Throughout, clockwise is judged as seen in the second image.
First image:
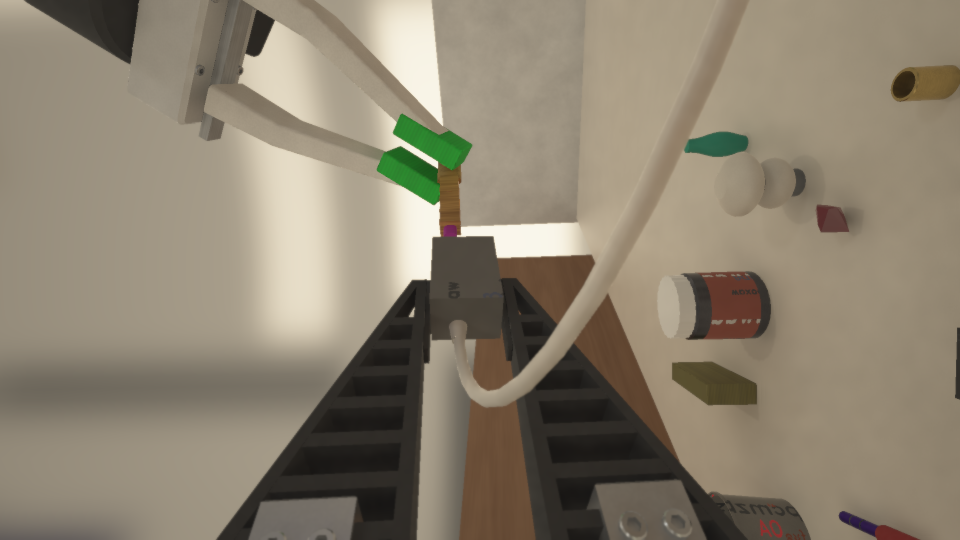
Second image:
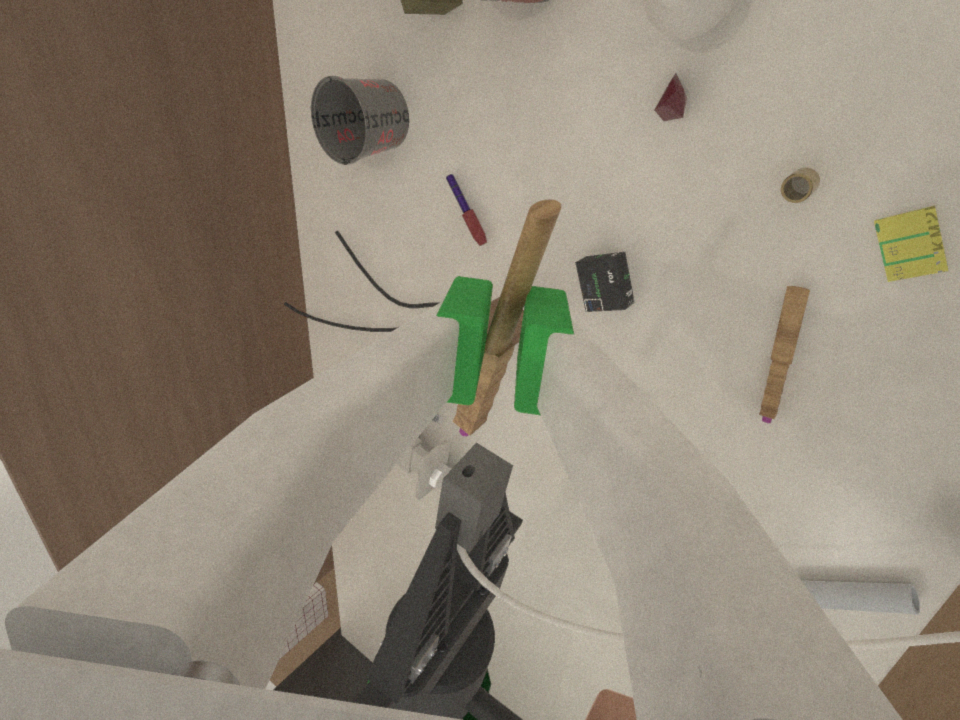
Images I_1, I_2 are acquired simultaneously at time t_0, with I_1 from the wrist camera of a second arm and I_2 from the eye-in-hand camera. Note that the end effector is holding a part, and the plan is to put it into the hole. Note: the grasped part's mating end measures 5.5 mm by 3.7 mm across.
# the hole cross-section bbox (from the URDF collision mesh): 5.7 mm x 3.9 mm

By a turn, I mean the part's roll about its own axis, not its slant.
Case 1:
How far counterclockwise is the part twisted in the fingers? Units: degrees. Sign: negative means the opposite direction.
-31
